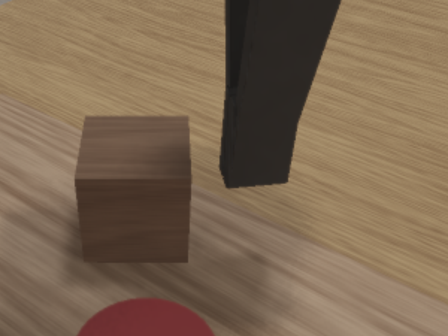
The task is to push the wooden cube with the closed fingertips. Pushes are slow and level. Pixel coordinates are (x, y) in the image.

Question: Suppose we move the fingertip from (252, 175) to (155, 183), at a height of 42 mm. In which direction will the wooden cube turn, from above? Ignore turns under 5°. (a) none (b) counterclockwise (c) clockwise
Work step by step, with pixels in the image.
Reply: In the image, it goes mostly left.
The center of mass is at (136, 189). Projected to the push's height, it's at (135, 156).
The push's line passes below the center of mass.
Pushing left, below the center of mass, turns it clockwise.
Answer: c
